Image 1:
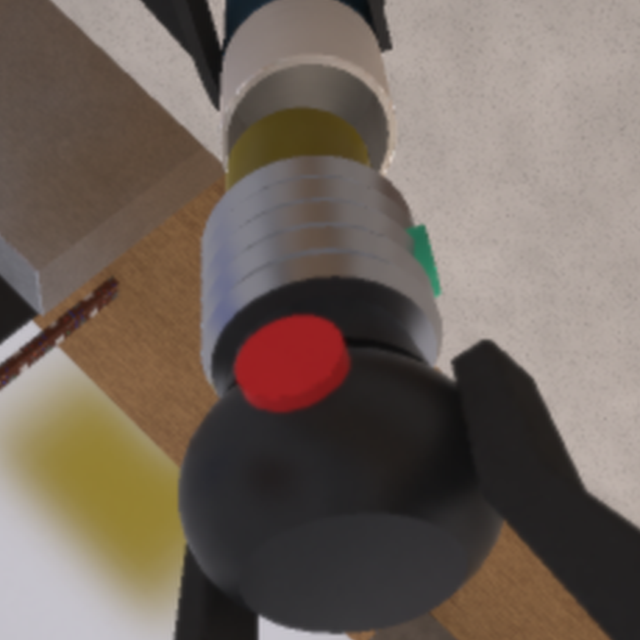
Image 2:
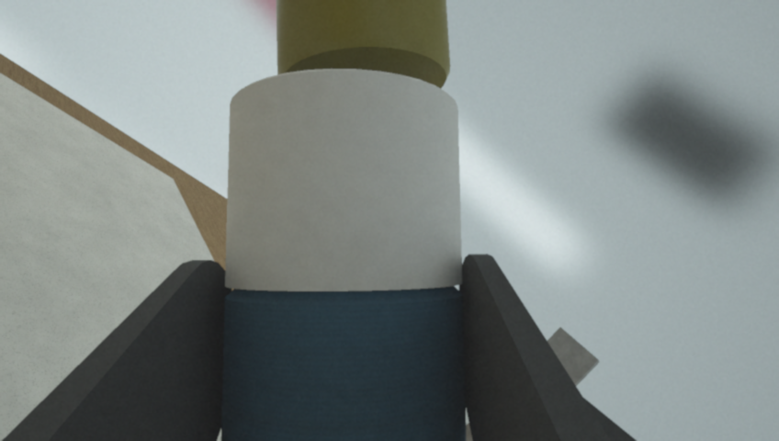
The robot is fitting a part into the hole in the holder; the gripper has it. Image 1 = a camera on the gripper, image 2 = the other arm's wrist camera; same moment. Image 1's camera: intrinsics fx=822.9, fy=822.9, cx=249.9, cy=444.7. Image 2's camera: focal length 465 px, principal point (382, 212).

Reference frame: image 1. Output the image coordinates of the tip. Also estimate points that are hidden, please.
(297, 172)
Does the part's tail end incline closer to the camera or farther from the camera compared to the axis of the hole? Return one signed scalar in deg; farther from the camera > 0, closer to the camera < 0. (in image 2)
+1
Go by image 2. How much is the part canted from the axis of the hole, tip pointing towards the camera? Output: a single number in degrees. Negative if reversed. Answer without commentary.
+1
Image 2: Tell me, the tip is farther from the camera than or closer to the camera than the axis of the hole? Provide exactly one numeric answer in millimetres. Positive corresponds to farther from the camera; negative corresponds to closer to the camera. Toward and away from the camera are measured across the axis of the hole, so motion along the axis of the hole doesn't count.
+1.6
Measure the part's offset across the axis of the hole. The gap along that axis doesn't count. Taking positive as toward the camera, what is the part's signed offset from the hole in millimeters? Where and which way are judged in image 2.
-1.6 mm
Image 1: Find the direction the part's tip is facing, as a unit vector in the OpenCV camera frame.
[-0.04, -0.76, 0.65]
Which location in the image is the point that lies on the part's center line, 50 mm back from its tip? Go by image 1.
(323, 363)
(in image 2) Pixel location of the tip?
(364, 84)
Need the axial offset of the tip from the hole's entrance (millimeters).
4.9 mm
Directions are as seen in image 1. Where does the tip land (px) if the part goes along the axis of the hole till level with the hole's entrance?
(296, 157)
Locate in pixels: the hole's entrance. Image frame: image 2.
(346, 112)
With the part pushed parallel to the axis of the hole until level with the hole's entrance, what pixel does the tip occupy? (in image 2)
(364, 116)
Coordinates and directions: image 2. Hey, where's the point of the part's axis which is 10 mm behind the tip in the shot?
(362, 22)
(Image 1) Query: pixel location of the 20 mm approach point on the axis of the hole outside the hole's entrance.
(312, 207)
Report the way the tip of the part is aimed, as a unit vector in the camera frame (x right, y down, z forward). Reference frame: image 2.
[0.04, 0.99, -0.11]
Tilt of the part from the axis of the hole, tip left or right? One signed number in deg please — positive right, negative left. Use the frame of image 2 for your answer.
+2
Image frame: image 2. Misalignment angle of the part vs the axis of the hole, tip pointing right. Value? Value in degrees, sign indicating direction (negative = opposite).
+2
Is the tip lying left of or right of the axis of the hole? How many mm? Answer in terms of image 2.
right, 2.8 mm
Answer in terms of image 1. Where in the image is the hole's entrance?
(307, 144)
